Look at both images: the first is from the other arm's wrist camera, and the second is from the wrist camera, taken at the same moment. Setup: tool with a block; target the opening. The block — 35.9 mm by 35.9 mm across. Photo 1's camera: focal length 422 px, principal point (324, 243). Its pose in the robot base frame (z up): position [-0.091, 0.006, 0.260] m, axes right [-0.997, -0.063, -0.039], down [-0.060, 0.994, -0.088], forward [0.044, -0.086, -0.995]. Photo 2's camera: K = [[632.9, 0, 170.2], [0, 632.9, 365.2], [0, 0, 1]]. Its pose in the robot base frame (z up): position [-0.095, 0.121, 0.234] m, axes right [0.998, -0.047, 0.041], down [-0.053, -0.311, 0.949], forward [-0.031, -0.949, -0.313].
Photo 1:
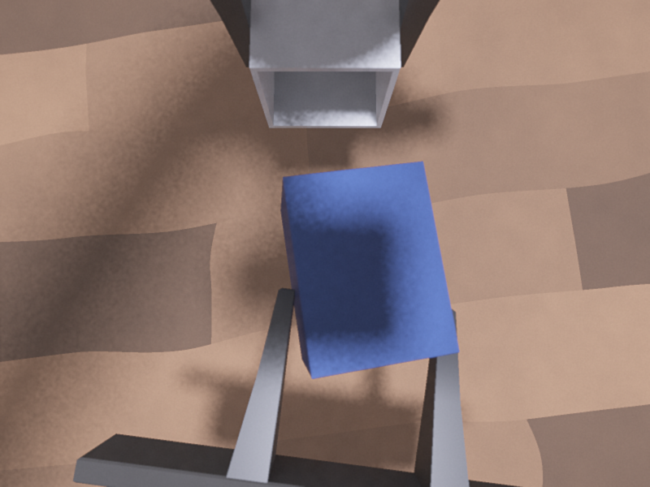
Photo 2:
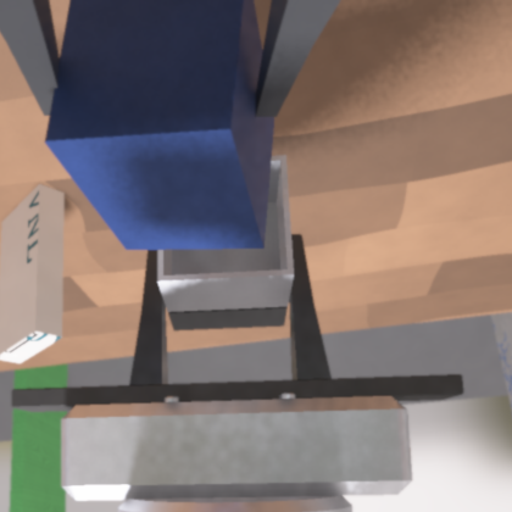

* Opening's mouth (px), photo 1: (324, 102)
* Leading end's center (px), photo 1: (342, 188)
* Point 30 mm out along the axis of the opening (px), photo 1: (324, 195)
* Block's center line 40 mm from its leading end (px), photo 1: (365, 326)
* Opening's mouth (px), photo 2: (223, 217)
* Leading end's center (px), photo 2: (200, 185)
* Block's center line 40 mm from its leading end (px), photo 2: (157, 81)
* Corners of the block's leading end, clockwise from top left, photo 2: (142, 129), (274, 120), (264, 248), (126, 250)
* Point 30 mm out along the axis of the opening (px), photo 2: (219, 160)
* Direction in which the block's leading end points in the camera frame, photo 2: [0.26, 0.26, 0.93]
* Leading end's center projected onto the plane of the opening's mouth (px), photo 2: (206, 238)
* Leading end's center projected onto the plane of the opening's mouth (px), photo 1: (342, 91)
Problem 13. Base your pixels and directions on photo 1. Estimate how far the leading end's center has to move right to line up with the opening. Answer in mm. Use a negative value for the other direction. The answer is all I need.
-5.4
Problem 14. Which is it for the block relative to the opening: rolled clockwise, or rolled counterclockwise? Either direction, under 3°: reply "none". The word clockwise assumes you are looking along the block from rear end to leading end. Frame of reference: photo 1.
Clockwise
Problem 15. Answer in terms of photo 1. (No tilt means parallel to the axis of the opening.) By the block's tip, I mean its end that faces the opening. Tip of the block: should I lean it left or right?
Right.
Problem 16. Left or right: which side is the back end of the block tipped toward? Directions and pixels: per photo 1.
Right
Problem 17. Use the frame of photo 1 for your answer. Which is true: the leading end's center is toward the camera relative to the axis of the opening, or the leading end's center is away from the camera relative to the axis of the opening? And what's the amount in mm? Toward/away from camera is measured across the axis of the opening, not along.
Toward, 6.9 mm
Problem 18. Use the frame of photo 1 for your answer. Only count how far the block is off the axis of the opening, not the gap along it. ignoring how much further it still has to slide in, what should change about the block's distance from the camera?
make it farther
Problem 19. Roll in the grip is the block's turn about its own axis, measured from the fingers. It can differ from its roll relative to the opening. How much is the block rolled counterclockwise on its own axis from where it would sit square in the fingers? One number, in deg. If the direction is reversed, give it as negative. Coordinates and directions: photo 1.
-7
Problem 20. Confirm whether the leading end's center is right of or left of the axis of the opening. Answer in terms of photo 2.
Left
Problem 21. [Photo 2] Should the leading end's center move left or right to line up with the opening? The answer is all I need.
Right
